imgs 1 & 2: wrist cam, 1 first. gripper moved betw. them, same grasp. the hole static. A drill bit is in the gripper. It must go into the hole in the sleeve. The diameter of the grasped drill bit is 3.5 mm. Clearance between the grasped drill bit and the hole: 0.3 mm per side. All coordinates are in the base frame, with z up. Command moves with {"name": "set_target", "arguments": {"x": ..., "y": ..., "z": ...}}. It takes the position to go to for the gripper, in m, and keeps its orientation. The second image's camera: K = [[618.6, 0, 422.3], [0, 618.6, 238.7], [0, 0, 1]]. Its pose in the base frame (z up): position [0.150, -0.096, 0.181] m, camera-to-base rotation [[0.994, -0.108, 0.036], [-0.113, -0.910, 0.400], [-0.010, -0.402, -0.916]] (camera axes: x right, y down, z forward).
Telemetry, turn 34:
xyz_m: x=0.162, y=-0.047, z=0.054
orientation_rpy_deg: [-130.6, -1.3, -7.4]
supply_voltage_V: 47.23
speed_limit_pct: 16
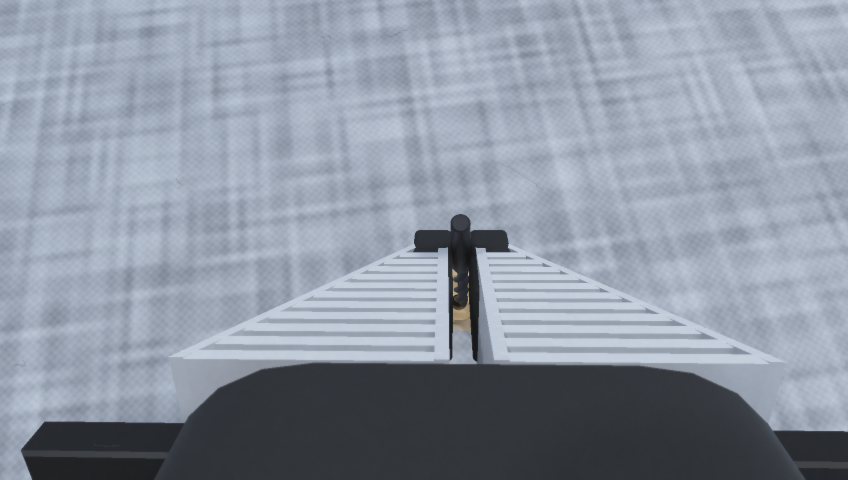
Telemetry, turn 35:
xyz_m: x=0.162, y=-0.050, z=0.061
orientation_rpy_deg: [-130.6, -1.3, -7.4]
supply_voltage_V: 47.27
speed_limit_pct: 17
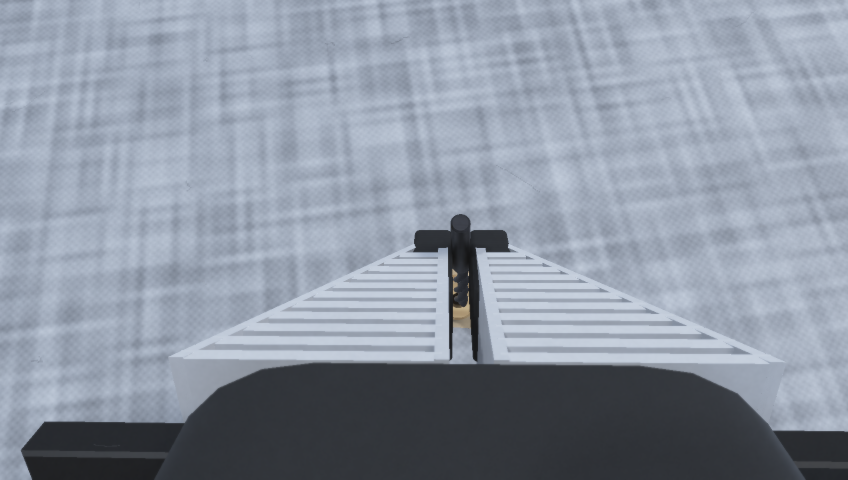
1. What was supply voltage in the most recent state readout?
47.27 V

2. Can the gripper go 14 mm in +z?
{"name": "set_target", "arguments": {"x": 0.162, "y": -0.050, "z": 0.075}}
